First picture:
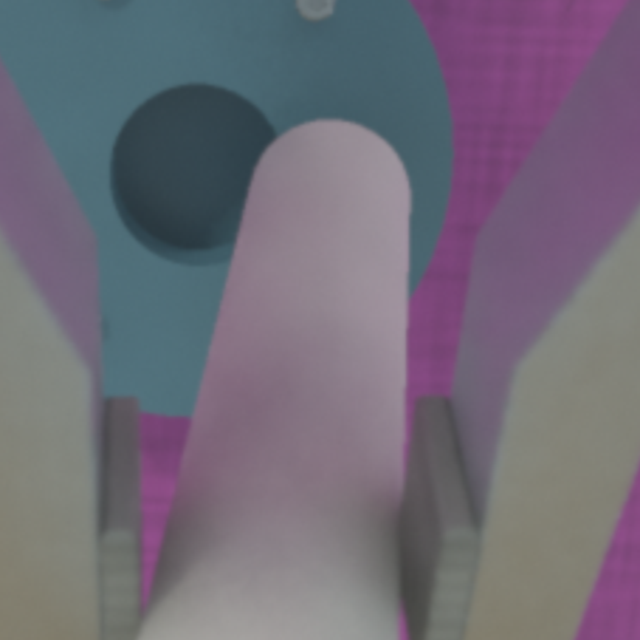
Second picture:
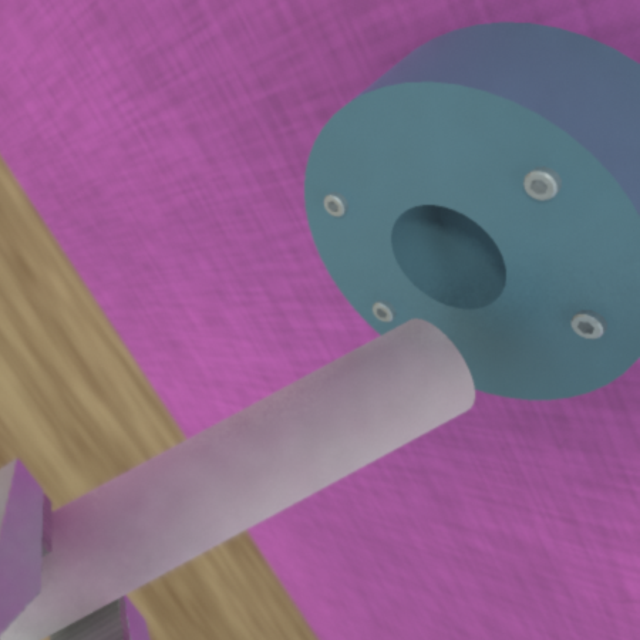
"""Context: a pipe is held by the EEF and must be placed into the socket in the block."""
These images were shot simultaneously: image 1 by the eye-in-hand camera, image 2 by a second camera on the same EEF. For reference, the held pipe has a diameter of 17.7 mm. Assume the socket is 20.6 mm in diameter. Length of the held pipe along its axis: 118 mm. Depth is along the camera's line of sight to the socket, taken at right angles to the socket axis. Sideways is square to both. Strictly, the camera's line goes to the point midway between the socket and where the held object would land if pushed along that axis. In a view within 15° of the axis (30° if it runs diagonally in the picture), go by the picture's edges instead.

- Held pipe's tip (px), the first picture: [329, 198]
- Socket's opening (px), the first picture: [198, 176]
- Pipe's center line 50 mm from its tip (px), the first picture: [298, 428]
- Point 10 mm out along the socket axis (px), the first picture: [198, 186]
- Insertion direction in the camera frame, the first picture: [-0.04, -0.34, 0.94]
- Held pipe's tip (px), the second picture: [437, 365]
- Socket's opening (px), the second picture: [445, 258]
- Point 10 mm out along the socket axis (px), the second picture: [406, 294]
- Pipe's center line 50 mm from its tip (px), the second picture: [176, 505]
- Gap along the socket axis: 10.1 mm
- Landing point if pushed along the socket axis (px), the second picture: [474, 329]
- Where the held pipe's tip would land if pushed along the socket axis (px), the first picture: [321, 188]
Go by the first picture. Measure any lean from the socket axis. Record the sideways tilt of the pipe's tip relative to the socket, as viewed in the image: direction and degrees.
Right, 8°
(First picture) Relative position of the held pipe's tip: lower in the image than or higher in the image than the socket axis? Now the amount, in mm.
Lower, 1.4 mm
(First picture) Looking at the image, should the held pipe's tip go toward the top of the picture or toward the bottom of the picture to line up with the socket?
Up
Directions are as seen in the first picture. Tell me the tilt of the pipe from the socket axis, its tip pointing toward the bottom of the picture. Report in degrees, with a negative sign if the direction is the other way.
-15
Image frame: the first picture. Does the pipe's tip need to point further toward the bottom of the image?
Yes
